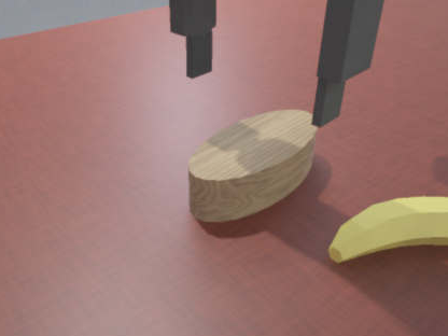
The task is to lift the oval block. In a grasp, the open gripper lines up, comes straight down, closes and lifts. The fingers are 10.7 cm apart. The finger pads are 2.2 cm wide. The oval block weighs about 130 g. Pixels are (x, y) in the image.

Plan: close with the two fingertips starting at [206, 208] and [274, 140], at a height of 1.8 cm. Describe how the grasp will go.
A finger hits the oval block on the way in.
